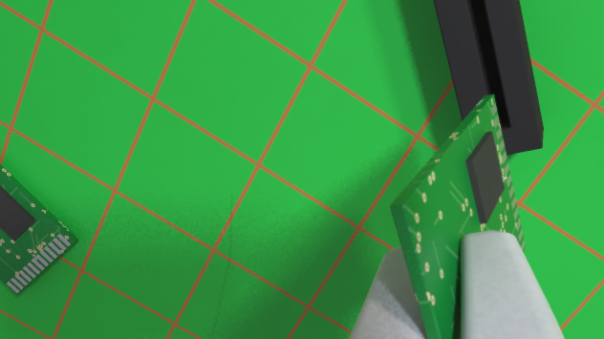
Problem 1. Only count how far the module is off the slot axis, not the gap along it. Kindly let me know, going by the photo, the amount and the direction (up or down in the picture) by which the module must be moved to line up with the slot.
Up, 15 mm

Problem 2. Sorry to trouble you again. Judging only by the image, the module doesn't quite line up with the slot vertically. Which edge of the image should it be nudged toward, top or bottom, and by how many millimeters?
Top, 15 mm

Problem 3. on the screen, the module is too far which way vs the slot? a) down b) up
a

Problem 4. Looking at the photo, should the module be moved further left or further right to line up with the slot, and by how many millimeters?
Further left, 5 mm

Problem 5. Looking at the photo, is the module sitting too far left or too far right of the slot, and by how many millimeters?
Too far right, 5 mm

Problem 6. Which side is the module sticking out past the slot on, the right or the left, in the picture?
right

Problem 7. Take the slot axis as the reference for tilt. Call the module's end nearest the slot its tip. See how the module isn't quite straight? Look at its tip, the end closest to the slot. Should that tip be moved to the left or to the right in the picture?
Left

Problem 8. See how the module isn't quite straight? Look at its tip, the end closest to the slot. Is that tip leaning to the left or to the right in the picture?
Right
